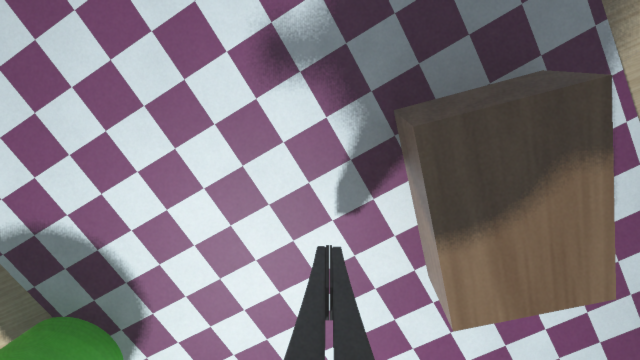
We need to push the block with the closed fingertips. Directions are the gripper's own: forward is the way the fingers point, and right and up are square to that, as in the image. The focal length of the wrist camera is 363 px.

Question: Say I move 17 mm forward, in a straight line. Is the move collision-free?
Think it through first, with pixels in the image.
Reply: Path of the gripper's tip: (329, 259) to (329, 240)
Height above the table: 27 mm to 10 mm
Nothing is in the way.
Answer: Yes.

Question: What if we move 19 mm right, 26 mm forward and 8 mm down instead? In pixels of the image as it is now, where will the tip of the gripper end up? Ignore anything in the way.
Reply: (367, 246)
